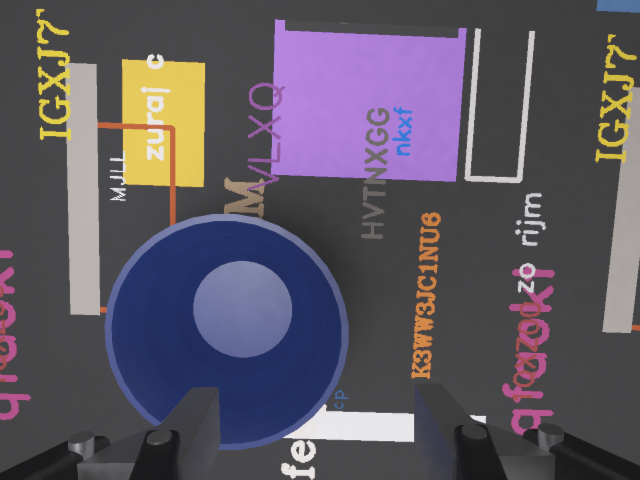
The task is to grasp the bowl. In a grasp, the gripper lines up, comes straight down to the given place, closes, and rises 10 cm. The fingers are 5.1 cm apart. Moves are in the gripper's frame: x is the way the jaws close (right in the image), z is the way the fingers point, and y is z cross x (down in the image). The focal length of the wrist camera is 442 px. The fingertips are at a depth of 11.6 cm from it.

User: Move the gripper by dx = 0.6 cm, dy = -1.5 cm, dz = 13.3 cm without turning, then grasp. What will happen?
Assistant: It swings in the fingers, since they grip too far from its center of mass.

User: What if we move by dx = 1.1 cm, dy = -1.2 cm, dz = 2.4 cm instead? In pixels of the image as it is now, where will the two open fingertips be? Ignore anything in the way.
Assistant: [271, 339] and [433, 336]

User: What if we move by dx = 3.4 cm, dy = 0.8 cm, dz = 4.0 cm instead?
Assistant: [339, 380] and [482, 377]

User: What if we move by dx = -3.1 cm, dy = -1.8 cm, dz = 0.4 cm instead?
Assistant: [103, 347] and [296, 344]

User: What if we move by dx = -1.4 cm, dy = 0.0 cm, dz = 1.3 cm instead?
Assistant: [181, 394] and [356, 391]

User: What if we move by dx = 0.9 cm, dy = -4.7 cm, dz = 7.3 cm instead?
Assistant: [273, 219] and [396, 217]

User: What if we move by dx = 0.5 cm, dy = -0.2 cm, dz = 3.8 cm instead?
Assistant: [258, 356] and [405, 354]
